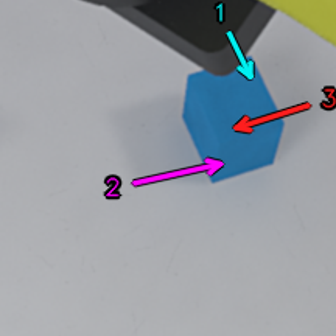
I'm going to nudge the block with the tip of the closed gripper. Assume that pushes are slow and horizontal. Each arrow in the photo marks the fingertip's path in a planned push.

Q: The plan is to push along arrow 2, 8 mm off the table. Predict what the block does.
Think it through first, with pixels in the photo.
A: The push goes from (134, 183) to (220, 164).
In the photo, it goes mostly right.
The center of mass is at (231, 120). Projected to the push's height, it's at (228, 133).
The push's line passes below the center of mass.
Pushing right, below the center of mass, turns it counterclockwise.
Answer: It slides, and turns counterclockwise by about 15° (seen from above).
